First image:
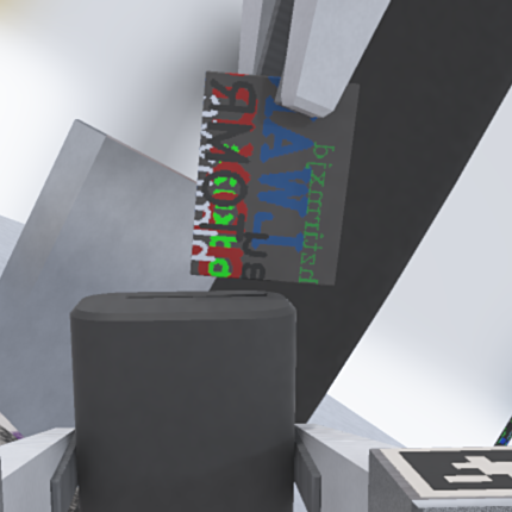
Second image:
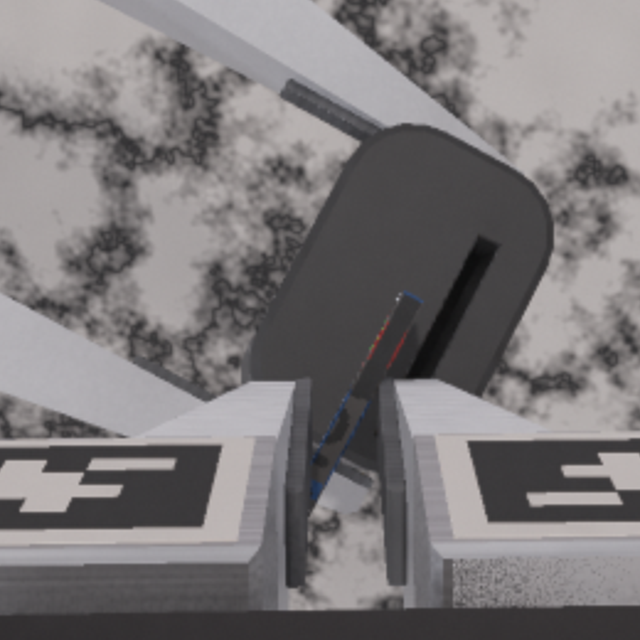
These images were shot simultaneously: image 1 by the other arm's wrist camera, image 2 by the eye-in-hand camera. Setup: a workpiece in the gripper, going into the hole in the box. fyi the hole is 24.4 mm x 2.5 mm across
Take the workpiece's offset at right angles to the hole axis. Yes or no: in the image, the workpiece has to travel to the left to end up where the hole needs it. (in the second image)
No

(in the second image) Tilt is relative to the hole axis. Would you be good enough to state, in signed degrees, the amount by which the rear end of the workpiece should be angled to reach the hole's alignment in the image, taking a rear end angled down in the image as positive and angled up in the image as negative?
-3°

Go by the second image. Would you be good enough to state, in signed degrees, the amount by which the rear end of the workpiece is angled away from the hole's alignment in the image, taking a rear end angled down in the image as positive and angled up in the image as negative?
+3°

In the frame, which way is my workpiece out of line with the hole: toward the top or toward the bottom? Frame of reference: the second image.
bottom

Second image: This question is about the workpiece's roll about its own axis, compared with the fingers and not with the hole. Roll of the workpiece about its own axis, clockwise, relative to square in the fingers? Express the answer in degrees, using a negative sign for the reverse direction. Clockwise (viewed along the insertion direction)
29
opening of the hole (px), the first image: (197, 296)
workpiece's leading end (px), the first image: (261, 279)
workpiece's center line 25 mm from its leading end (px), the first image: (277, 124)
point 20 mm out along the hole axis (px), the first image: (195, 178)
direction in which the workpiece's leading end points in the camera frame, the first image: [-0.08, 0.96, 0.28]
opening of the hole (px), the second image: (438, 339)
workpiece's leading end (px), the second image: (352, 404)
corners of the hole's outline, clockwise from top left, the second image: (479, 235), (499, 246), (396, 445), (375, 434)
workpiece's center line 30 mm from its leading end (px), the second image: (348, 417)
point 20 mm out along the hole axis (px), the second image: (466, 328)
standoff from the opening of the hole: 3.4 mm
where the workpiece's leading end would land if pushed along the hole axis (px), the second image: (349, 405)
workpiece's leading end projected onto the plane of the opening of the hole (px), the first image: (261, 299)
